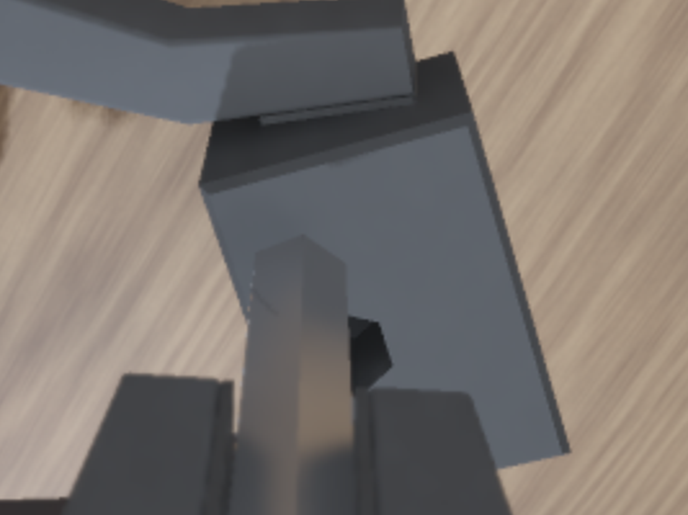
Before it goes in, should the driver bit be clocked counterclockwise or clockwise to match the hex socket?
counterclockwise

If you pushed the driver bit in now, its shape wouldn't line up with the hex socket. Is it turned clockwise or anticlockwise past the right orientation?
It's turned clockwise past it.

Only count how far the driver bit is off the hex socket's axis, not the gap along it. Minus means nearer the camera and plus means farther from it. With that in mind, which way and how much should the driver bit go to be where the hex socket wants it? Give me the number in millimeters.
+11 mm

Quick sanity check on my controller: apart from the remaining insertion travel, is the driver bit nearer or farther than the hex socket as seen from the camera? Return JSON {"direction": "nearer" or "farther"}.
{"direction": "nearer"}

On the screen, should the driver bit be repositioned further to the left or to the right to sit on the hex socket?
It should be repositioned further to the right.
